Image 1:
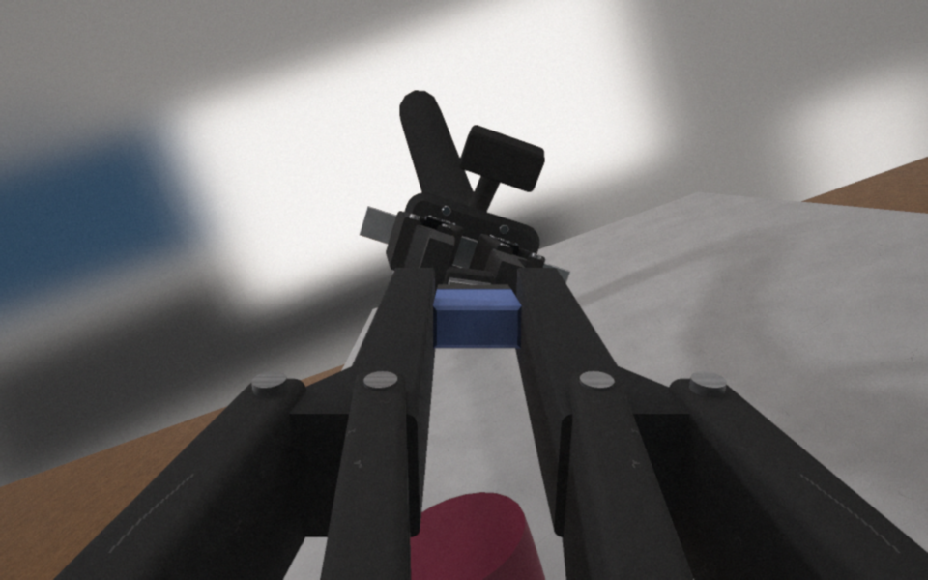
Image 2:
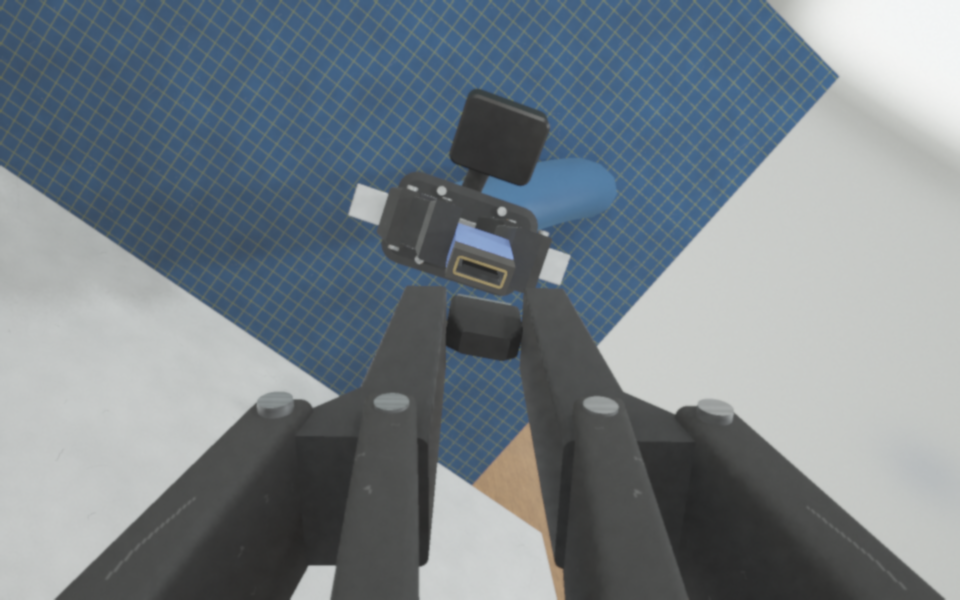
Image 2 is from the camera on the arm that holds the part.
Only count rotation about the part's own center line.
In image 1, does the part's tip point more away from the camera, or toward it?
Toward
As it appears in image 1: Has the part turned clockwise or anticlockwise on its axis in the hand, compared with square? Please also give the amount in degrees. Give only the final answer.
Anticlockwise, 9.9°
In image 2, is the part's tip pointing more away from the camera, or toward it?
Away
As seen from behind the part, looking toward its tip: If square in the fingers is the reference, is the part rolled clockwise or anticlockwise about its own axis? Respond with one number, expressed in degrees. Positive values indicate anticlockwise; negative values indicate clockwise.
-9.9
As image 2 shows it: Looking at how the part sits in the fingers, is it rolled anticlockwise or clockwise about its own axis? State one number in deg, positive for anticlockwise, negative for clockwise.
-9.9
